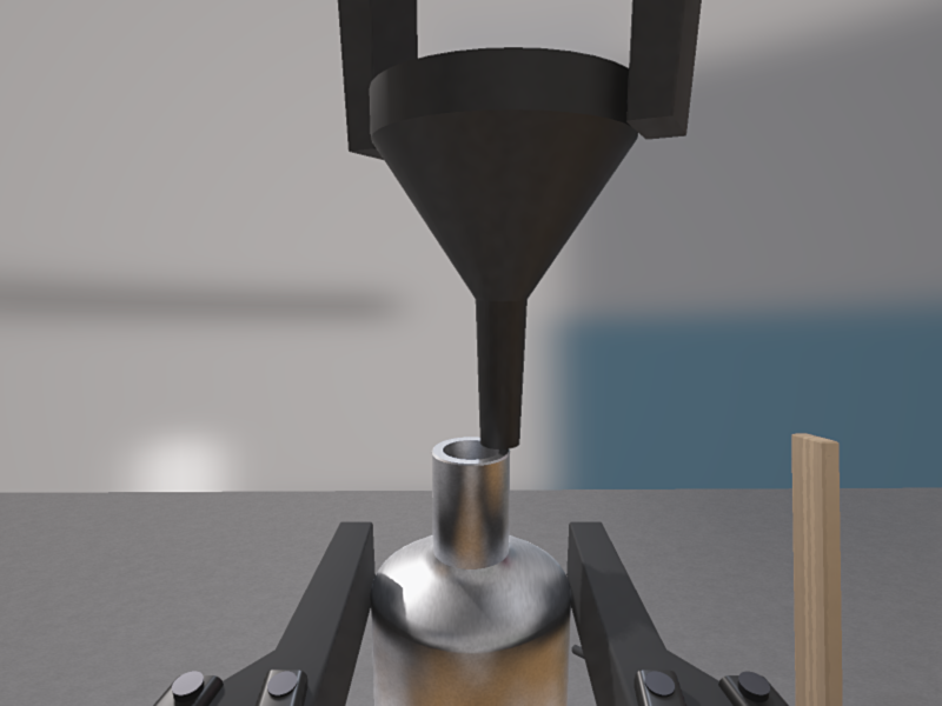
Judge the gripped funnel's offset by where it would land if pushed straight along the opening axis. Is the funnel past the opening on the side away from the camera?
Yes
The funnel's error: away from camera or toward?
Away from the camera.
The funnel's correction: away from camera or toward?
Toward the camera.
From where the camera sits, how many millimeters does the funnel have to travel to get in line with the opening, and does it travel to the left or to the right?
7.1 mm, to the left
